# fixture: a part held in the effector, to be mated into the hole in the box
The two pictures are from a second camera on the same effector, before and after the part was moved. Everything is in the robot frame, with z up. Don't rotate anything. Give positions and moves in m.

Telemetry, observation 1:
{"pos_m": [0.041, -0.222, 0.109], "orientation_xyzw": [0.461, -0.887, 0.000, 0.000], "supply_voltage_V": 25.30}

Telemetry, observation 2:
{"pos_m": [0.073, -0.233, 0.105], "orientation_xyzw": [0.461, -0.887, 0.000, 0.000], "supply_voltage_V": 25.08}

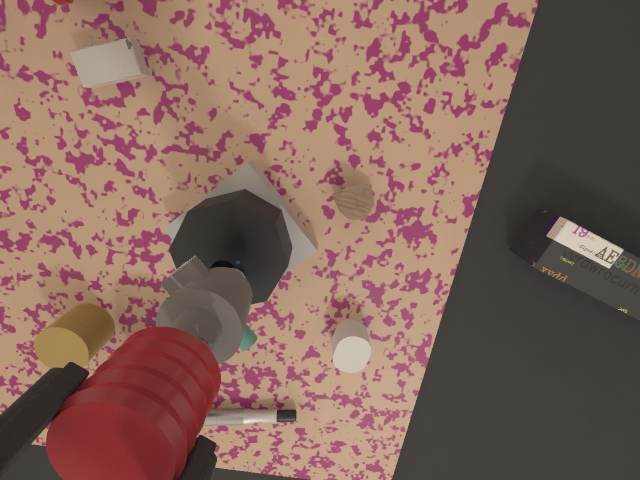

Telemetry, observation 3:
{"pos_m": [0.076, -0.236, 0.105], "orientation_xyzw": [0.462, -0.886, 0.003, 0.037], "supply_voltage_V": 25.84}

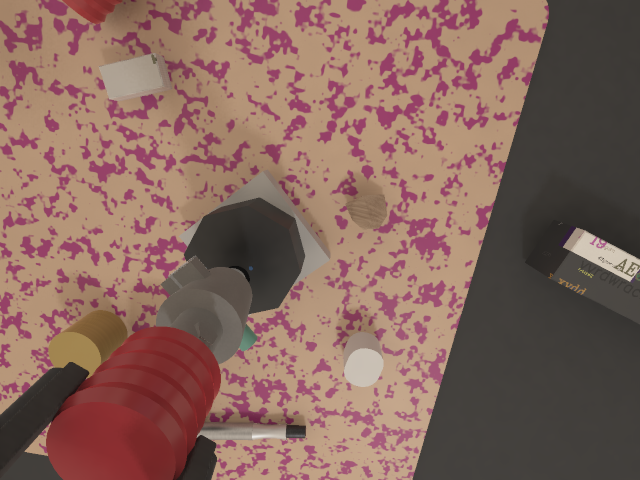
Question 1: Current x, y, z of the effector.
[0.076, -0.236, 0.105]
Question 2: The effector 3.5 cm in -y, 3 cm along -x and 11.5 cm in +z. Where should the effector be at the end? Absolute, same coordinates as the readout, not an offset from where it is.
[0.046, -0.271, 0.220]
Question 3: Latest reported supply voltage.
25.84 V
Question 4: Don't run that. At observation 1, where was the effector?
[0.041, -0.222, 0.109]
